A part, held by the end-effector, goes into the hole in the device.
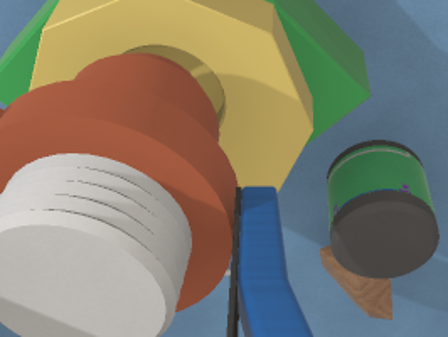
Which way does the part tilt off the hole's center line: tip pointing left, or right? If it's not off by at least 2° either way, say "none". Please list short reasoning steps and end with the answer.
Tip at (150, 104)
50 mm back along its center line: (92, 241)
If it were straight, that would be at (111, 243)
The difference has a component of 18.3 px left
At about 5.22 px/mm, that's 18.3 / 5.22 = 3.5 mm
Its back end leans asin(3.5 / 50) = 4° that way, so its tip points right
So: right
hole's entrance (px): (162, 102)
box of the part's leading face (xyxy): [93, 52, 207, 151]
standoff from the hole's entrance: 1.7 mm
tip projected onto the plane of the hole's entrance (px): (151, 101)
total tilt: 4°
